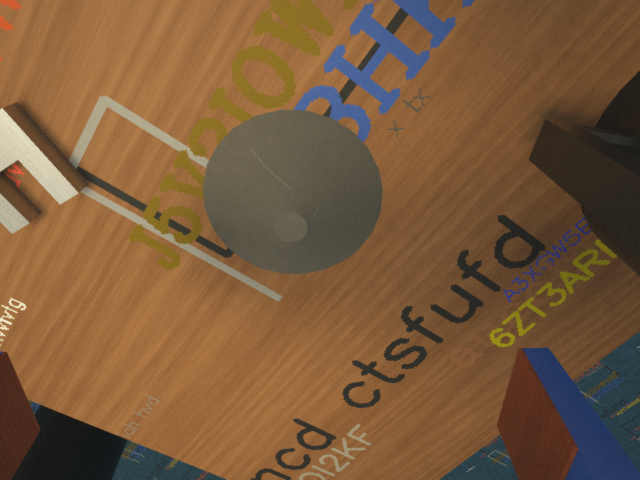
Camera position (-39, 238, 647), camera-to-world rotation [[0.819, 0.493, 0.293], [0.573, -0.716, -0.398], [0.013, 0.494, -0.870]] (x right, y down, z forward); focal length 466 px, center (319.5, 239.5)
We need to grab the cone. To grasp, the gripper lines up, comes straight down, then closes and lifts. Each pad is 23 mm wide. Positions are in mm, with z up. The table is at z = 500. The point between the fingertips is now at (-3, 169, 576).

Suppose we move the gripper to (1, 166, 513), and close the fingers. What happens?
It slips out of the fingers as they lift.
